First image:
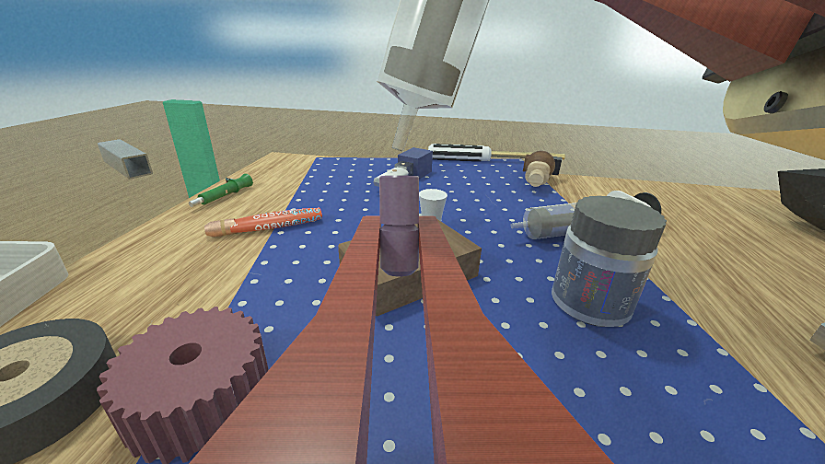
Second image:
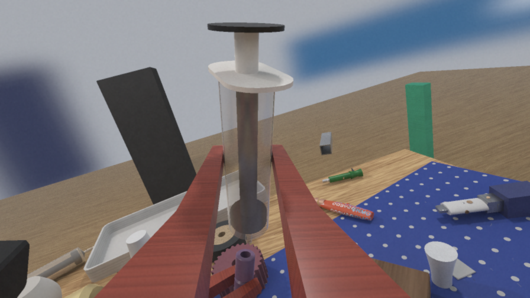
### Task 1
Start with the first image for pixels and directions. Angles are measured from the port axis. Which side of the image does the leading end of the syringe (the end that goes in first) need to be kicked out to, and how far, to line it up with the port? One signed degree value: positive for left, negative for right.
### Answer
-18°
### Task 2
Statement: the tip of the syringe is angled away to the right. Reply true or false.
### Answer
false
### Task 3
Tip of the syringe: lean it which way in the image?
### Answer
Right
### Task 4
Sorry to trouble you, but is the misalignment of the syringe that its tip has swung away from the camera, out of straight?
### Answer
Yes
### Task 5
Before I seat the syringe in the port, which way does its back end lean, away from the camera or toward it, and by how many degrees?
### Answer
Toward the camera, by 11 degrees.
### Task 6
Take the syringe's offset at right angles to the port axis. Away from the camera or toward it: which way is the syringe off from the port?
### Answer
away
